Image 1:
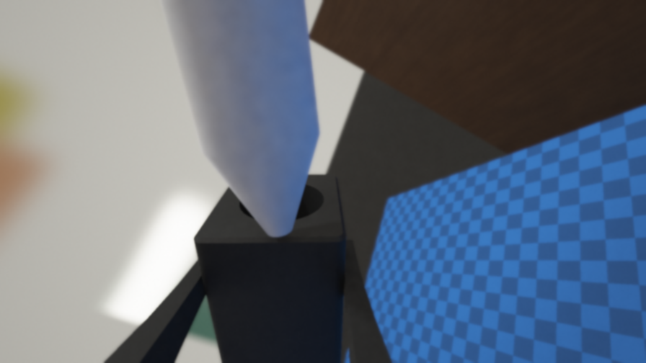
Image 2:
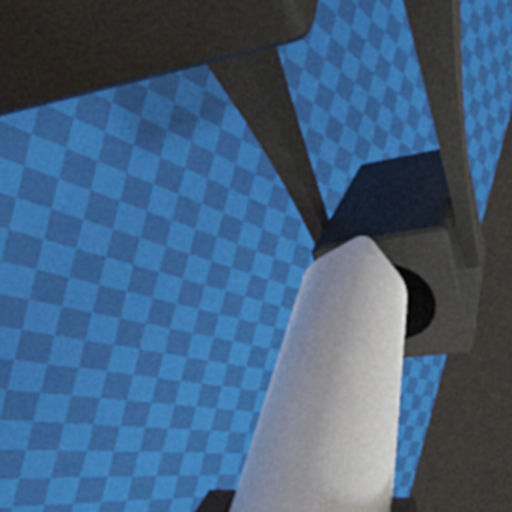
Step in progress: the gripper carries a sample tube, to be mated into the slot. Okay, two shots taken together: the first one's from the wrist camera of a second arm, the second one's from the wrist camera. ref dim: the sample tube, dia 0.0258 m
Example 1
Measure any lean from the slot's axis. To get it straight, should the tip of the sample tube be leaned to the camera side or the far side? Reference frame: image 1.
Lean it 4.1° to the far side.
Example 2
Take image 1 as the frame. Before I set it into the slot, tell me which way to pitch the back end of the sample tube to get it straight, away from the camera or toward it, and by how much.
Toward the camera by 4.1°
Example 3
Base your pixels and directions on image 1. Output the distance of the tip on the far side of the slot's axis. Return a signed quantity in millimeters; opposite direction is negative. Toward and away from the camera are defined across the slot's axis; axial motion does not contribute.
-20.8
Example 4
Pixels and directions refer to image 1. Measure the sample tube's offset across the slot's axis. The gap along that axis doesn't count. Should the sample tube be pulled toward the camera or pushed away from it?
pushed
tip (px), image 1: (279, 229)
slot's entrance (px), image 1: (282, 199)
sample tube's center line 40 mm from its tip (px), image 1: (246, 57)
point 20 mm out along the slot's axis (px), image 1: (278, 139)
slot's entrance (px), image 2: (391, 303)
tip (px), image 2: (363, 246)
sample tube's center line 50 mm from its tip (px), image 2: (339, 371)
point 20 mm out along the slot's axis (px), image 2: (377, 345)
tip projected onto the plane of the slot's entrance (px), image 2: (364, 242)
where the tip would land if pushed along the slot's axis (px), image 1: (280, 237)
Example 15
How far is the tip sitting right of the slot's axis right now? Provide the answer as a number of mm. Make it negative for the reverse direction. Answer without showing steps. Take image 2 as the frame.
-13.1
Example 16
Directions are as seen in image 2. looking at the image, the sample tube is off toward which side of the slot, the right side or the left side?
the left side
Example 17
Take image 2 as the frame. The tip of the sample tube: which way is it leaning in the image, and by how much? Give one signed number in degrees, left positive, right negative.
7.0°
